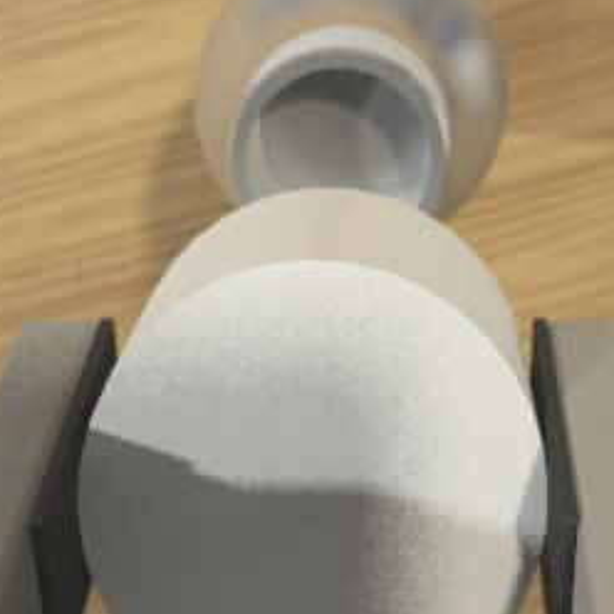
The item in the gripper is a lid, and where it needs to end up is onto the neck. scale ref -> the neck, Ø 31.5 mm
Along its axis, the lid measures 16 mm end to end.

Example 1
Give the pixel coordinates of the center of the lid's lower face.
x=328, y=384
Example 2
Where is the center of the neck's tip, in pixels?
x=338, y=159
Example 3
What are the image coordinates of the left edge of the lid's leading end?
x=133, y=352
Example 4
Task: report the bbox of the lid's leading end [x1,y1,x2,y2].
[131, 187, 524, 583]
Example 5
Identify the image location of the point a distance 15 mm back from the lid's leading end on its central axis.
x=314, y=488
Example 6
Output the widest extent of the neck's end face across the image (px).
216 px
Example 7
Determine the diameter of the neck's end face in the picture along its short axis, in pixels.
213 px
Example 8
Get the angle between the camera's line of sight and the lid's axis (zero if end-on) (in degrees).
30 degrees
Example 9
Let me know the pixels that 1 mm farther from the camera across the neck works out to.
7.2
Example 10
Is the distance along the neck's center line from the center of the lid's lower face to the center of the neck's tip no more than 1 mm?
No
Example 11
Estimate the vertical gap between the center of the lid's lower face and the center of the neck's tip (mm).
44.9 mm
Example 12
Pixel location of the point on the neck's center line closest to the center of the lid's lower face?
x=306, y=322
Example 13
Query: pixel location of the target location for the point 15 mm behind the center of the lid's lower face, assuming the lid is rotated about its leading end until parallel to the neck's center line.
x=313, y=488
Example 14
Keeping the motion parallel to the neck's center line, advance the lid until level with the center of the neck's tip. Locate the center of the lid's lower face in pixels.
x=353, y=203
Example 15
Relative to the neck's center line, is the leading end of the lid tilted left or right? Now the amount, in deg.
0 degrees
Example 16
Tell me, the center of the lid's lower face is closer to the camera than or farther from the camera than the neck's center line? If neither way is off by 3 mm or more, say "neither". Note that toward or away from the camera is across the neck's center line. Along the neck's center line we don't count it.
Farther
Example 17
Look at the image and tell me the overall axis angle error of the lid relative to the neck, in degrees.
0 degrees
